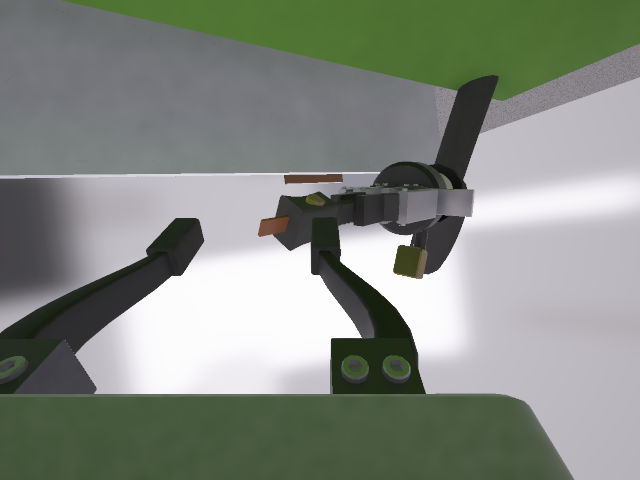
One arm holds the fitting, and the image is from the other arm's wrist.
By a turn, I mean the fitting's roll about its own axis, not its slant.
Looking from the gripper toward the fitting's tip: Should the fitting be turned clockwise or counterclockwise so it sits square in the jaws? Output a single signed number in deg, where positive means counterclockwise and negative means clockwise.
-25
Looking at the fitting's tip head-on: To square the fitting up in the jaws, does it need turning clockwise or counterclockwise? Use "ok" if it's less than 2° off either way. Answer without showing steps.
counterclockwise
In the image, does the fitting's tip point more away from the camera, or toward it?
toward
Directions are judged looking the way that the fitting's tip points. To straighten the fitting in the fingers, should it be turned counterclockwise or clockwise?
clockwise
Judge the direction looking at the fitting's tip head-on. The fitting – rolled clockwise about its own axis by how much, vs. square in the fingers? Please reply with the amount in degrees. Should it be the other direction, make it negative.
25
